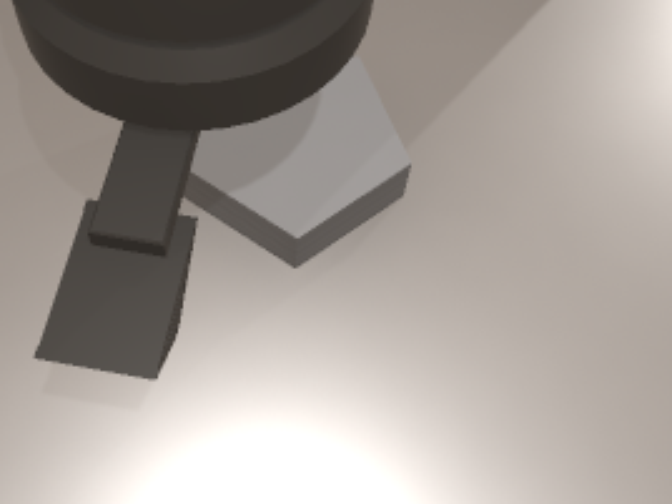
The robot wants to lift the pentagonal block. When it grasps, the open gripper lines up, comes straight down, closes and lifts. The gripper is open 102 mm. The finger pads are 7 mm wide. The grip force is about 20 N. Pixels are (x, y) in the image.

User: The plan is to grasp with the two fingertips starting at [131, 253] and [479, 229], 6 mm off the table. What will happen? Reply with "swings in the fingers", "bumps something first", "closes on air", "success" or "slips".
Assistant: slips
